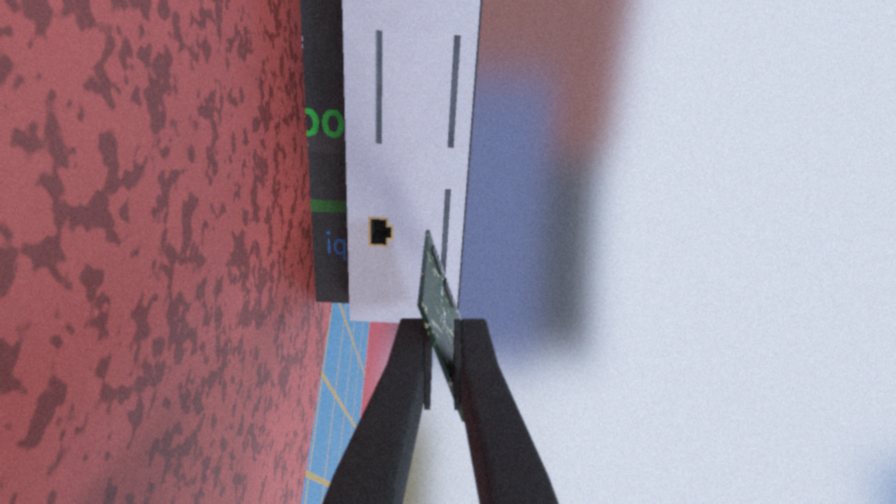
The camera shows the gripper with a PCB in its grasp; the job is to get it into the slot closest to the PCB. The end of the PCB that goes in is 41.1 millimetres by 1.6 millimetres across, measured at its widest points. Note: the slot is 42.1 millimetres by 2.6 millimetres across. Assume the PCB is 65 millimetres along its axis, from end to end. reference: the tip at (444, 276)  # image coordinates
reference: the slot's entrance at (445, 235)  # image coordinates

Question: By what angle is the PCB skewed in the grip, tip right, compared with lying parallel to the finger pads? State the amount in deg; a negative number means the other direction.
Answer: 0
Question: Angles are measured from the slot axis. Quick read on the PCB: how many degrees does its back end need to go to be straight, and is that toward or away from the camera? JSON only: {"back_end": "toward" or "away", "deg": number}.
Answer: {"back_end": "away", "deg": 5}
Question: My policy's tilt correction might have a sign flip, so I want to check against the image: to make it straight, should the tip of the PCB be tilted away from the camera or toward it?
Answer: The tip should be tilted toward the camera.
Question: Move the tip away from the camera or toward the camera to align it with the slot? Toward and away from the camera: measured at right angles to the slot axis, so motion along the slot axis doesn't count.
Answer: Toward
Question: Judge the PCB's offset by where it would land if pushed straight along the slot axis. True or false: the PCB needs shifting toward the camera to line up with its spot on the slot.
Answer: True
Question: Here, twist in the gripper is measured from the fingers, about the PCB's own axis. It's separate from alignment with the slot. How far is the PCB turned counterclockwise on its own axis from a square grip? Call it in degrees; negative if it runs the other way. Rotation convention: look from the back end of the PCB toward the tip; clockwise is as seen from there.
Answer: +19
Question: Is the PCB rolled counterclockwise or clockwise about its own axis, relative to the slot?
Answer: Counterclockwise
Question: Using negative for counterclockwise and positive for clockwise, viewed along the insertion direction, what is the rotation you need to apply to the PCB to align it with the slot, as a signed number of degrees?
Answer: +21°
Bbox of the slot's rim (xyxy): [439, 188, 451, 278]
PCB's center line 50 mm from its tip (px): (443, 339)
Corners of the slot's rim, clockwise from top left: (444, 188), (451, 189), (445, 278), (439, 278)
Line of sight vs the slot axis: 24 degrees
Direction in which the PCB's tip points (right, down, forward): [0.00, -0.36, 0.93]
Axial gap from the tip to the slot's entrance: 2.3 cm
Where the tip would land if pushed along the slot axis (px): (444, 250)
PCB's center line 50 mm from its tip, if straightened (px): (443, 352)
